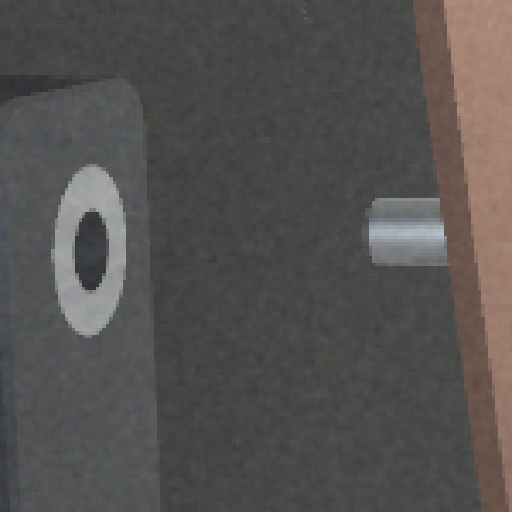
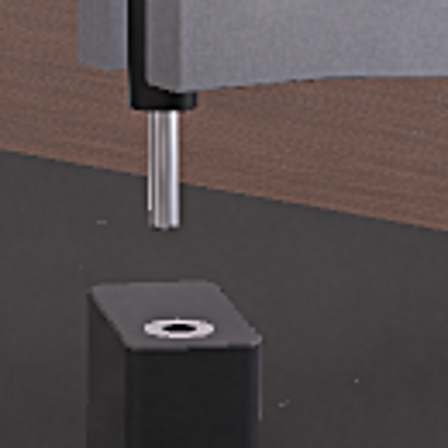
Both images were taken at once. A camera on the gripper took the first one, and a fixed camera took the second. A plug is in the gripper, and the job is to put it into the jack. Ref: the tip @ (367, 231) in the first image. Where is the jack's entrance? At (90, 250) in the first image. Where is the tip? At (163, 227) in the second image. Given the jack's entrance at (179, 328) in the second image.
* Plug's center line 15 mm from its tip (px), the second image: (163, 126)
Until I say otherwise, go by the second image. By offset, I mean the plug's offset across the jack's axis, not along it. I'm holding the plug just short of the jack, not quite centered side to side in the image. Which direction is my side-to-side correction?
Rightward.
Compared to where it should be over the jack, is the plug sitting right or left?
left
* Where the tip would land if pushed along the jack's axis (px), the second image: (161, 331)
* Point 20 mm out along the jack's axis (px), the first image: (432, 256)
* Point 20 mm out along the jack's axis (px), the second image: (181, 195)
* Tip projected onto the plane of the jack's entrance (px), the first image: (109, 227)
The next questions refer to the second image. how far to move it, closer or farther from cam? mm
farther, 1.4 mm
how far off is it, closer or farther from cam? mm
closer, 1.4 mm
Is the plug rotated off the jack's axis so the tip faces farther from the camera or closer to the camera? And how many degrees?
Farther, 1°
